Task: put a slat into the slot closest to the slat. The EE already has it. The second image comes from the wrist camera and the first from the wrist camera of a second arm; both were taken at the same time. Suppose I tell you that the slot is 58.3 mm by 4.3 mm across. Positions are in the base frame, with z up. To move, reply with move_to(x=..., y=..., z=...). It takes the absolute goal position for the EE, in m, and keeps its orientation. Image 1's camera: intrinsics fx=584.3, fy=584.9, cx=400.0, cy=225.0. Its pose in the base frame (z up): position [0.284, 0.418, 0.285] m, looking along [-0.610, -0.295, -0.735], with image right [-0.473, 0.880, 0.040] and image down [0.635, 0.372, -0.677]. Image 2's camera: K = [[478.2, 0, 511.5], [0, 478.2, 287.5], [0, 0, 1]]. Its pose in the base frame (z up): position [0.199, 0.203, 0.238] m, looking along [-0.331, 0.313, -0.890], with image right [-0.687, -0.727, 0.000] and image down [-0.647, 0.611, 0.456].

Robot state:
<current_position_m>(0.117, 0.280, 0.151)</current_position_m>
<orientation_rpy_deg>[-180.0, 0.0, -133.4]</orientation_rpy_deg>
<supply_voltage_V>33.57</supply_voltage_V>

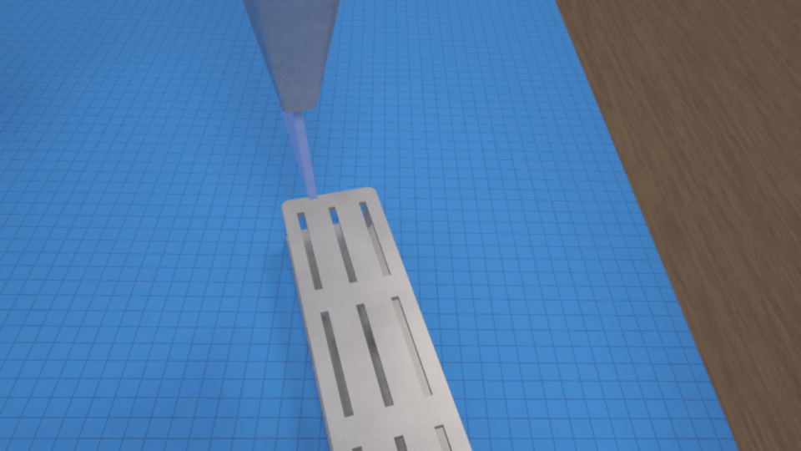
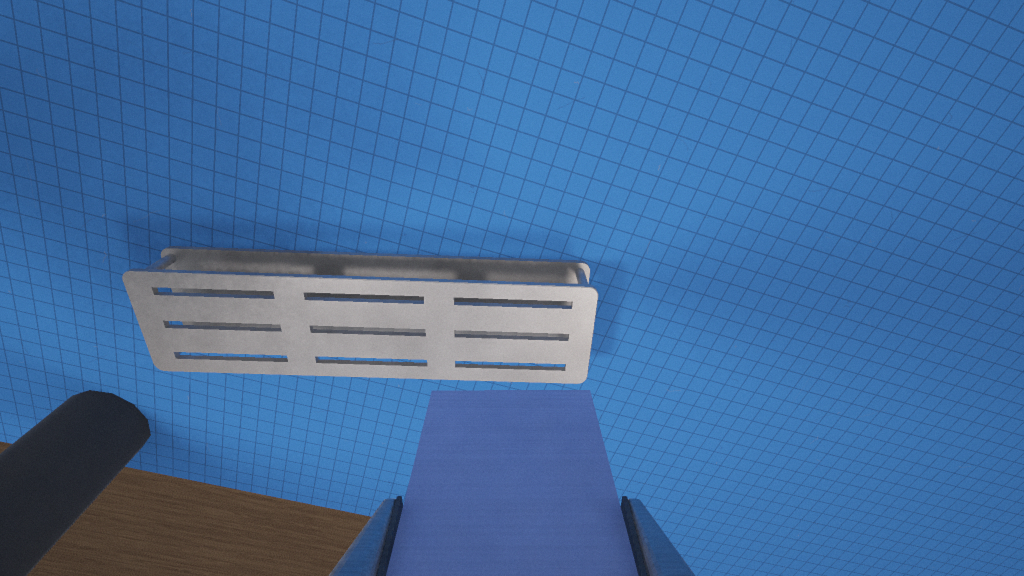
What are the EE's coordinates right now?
(0.117, 0.280, 0.151)
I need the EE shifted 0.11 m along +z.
move_to(x=0.117, y=0.280, z=0.261)
